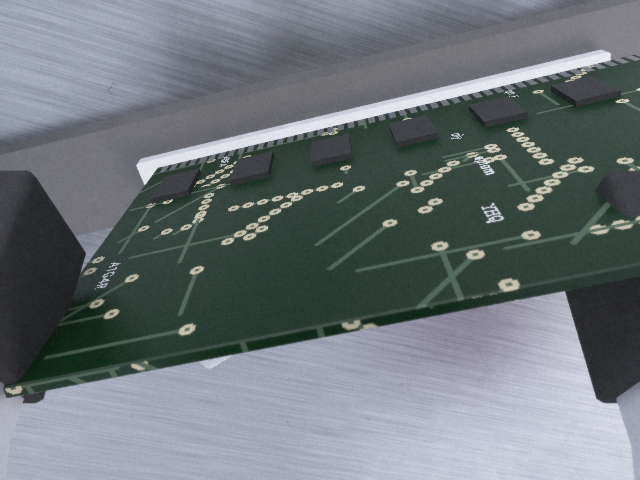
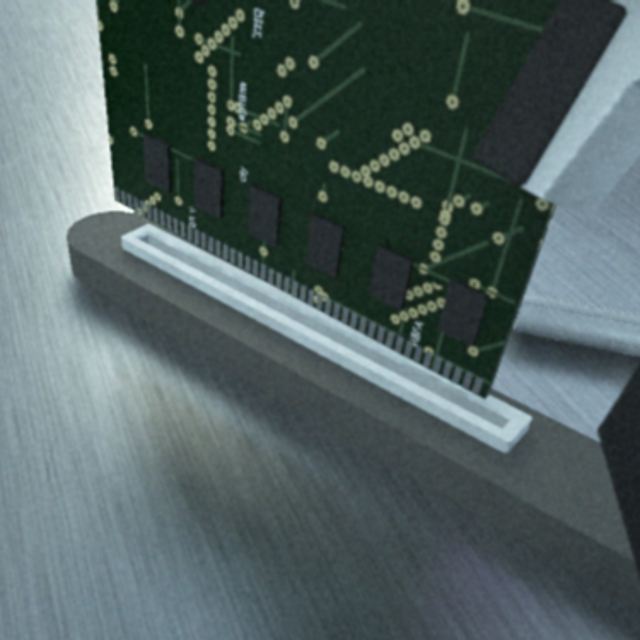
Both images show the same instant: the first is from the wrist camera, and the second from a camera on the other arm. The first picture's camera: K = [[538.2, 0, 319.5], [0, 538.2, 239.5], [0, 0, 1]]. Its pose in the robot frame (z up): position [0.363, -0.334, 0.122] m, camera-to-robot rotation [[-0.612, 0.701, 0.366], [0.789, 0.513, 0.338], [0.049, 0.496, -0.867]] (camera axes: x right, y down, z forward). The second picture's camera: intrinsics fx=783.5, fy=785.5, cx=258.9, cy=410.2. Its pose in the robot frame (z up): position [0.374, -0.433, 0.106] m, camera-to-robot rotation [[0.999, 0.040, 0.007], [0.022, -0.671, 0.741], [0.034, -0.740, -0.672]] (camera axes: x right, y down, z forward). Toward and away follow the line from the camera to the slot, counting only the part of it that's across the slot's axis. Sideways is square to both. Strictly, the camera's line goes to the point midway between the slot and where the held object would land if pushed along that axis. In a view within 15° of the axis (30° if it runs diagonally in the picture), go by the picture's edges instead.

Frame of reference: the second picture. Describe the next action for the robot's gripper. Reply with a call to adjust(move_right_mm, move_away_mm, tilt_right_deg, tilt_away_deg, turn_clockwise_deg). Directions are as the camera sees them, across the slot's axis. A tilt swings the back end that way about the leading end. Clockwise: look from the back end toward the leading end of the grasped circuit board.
adjust(4.9, 2.1, -1, 3, 1)
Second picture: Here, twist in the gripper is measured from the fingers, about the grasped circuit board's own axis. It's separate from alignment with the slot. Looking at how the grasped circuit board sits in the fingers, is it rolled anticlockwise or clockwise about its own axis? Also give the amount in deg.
14° anticlockwise
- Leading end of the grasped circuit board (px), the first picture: [384, 117]
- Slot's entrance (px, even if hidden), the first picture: [369, 129]
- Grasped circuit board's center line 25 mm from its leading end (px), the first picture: [401, 163]
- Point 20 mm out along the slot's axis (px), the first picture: [384, 165]
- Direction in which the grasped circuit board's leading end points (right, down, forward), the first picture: [0.00, -0.48, 0.88]
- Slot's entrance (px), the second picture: [300, 315]
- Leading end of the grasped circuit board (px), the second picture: [278, 286]
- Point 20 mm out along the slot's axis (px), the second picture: [307, 229]
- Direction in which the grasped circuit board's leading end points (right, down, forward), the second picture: [-0.05, 0.70, 0.71]
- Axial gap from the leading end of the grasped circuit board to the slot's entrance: 8.1 mm
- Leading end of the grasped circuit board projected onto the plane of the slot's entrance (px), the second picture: [276, 320]
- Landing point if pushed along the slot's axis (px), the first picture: [378, 106]
